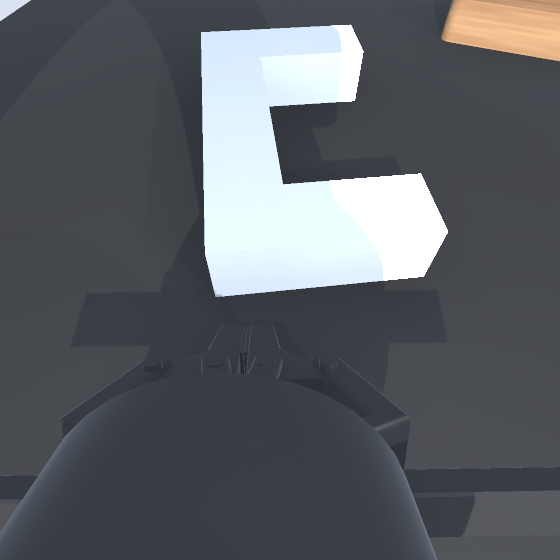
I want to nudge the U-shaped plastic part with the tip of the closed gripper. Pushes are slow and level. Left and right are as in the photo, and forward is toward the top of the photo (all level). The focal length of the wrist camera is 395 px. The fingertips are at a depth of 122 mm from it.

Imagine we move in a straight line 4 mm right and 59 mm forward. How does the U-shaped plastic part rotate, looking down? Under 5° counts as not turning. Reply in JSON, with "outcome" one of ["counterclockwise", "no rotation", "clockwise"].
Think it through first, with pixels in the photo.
The push goes from [248, 351] to [264, 211].
In the photo, it goes mostly up.
The center of mass is at [275, 137]. Projected to the push's height, it's at [275, 145].
The push's line passes through the center of mass.
Pushing up, through the center of mass, slides it with almost no turn.
Answer: {"outcome": "no rotation"}
